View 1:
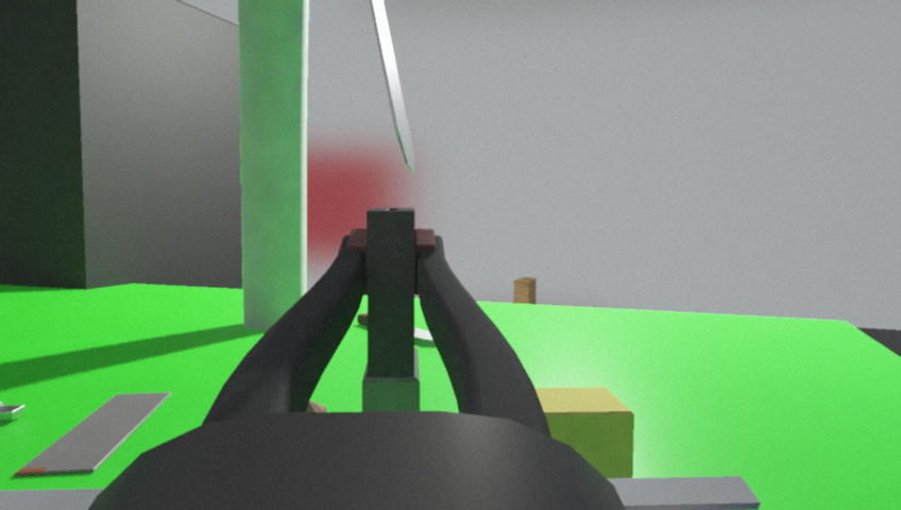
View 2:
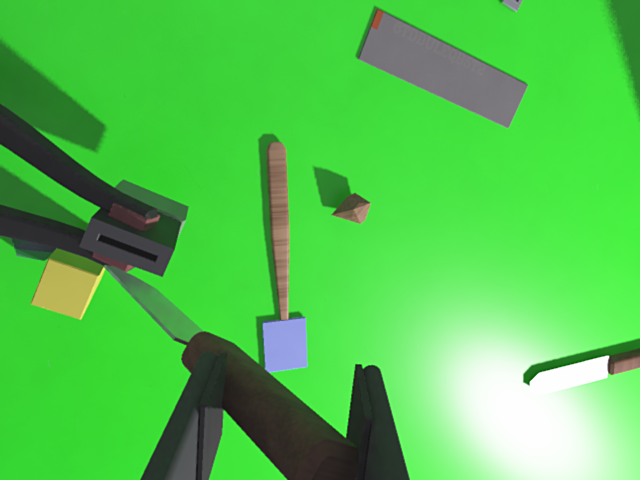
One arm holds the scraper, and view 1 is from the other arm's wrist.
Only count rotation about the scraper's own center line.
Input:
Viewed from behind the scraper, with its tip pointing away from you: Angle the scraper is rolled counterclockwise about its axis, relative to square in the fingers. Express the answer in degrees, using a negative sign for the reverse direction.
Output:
-31
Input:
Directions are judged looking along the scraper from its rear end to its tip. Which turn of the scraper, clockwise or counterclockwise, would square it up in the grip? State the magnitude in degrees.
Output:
31° counterclockwise
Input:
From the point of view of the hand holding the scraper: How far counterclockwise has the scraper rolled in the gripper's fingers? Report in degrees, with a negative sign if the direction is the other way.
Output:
-31
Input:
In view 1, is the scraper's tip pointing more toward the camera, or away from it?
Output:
Toward
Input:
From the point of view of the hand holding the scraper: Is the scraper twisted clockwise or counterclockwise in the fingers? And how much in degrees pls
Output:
31° clockwise
